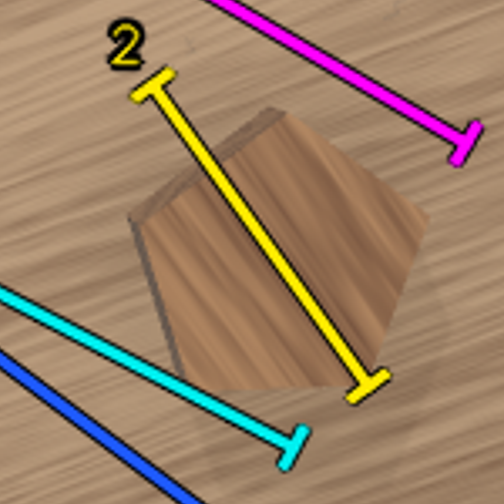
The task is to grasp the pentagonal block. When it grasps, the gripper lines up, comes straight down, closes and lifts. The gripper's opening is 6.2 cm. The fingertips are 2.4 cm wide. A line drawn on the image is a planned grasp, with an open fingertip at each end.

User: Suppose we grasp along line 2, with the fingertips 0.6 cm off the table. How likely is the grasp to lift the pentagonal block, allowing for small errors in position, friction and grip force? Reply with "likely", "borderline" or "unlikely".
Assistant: likely
